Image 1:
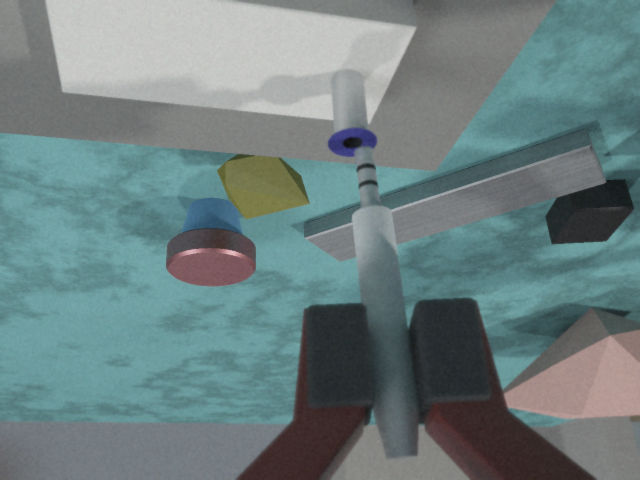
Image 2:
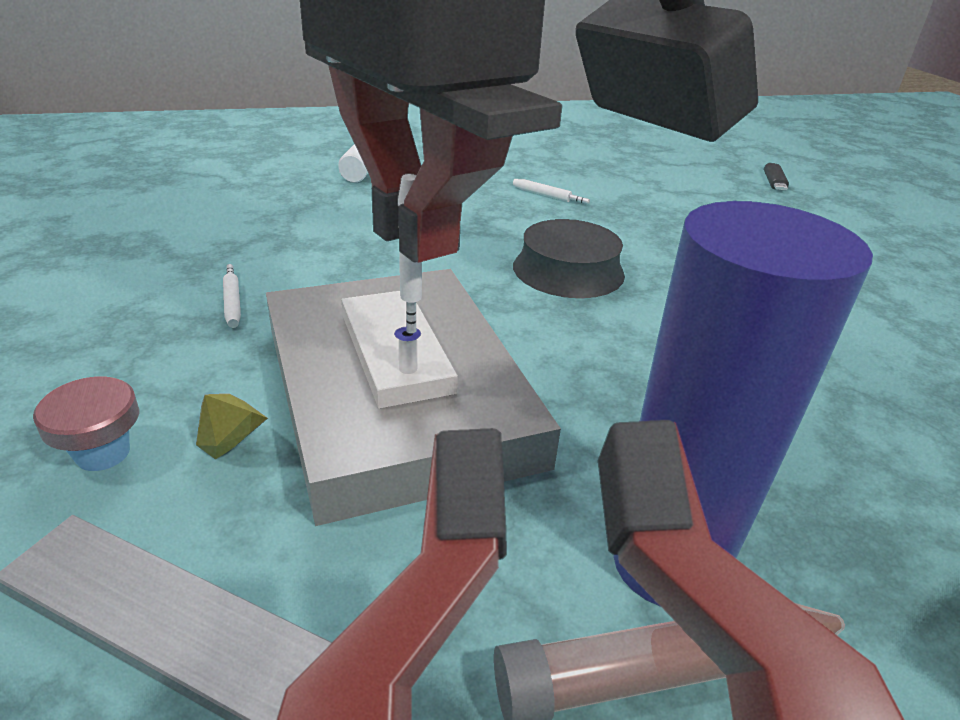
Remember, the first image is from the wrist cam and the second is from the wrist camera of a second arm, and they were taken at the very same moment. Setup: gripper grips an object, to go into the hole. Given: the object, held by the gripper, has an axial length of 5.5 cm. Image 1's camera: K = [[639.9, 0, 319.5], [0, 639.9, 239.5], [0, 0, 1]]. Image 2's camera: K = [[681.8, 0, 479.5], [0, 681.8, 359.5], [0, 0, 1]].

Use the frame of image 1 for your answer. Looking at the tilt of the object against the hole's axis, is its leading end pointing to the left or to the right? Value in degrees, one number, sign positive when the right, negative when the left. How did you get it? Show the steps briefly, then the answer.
Leading end at (363, 149)
50 mm back along its center line: (397, 423)
If it were straight, that would be at (389, 422)
The difference has a component of 7.8 px to the right
At about 6.59 px/mm, that's 7.8 / 6.59 = 1.2 mm
Its rear end leans asin(1.2 / 50) = 1° that way, so its leading end points to the left
Answer: -1

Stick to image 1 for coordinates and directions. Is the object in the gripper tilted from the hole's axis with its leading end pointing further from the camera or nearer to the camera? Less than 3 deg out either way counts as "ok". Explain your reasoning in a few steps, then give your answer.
Leading end at (363, 149)
50 mm back along its center line: (397, 423)
If it were straight, that would be at (389, 422)
The difference has a component of 1.1 px further from the camera
At about 1.21 px/mm, that's 1.1 / 1.21 = 0.9 mm
Its rear end leans asin(0.9 / 50) = 1° that way, so its leading end points nearer to the camera
Answer: ok

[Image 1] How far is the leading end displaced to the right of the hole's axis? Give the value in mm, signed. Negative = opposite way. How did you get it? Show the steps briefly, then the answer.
Leading end at (363, 149), hole at (352, 142)
Gap along the axis ≈ 1.9 mm
Pushed straight in, it lands at (362, 140)
Its miss has a component of 10.5 px to the right
Scale that way ≈ 5.33 px/mm
Offset = 10.5 / 5.33 = 2.0 mm
Answer: 2.0
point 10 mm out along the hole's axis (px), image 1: (356, 188)
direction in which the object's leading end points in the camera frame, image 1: [-0.07, -0.90, 0.43]
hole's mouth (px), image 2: (407, 333)
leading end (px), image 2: (411, 331)
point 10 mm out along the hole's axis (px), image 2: (407, 308)
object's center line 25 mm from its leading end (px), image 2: (410, 267)
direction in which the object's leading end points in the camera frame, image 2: [-0.05, 0.79, 0.61]
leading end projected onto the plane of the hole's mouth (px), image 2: (411, 336)
